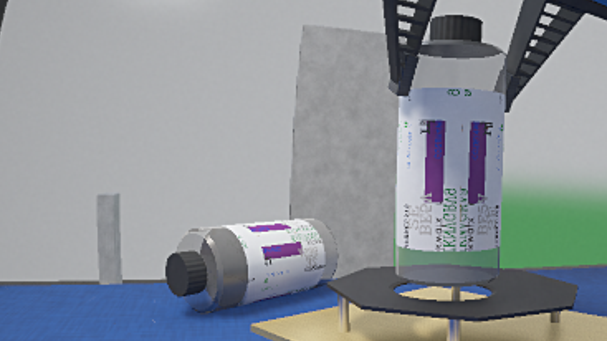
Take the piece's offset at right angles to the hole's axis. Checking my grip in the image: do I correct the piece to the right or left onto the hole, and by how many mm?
Left, 1.9 mm

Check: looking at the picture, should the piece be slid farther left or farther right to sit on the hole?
Farther left

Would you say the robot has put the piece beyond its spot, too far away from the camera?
No
